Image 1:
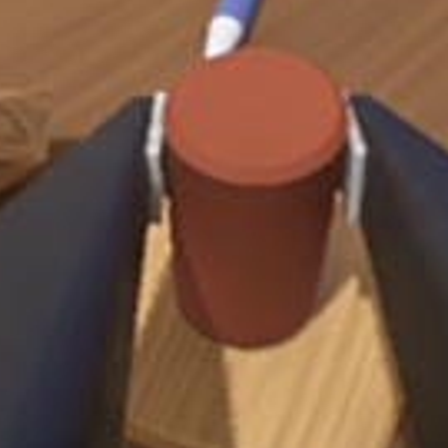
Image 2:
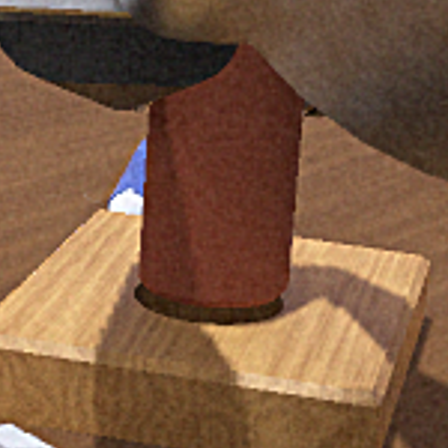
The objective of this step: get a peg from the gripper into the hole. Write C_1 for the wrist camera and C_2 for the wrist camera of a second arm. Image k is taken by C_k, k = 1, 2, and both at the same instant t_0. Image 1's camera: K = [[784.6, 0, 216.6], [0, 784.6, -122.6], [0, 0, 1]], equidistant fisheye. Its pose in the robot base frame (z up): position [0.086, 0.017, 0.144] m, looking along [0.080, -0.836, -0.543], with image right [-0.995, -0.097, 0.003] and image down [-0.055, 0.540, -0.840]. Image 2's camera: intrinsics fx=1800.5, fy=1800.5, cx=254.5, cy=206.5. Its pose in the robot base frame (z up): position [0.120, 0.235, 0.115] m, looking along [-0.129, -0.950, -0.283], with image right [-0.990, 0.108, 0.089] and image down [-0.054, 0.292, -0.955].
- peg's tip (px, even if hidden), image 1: (245, 287)
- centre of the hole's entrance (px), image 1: (244, 284)
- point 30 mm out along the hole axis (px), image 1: (250, 195)
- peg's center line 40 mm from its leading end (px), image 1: (254, 144)
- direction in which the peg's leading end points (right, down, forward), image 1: [0.00, 0.87, 0.50]
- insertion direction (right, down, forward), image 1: [0.00, 0.84, 0.54]
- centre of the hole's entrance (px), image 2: (209, 298)
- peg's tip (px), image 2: (212, 288)
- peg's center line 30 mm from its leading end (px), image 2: (225, 112)
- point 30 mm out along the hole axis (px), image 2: (223, 126)
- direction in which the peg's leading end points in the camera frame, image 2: [-0.08, 0.97, 0.23]
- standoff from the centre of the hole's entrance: 2.3 mm
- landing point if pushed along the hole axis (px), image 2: (211, 301)
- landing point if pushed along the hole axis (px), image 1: (245, 293)
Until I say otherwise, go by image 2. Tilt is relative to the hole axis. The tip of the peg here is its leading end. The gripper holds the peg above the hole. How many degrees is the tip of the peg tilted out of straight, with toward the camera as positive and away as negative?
+3°
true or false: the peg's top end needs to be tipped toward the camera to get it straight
true
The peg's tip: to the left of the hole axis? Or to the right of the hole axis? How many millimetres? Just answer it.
right, 0.5 mm
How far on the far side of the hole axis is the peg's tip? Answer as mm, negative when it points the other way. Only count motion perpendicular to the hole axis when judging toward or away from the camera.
-1.7
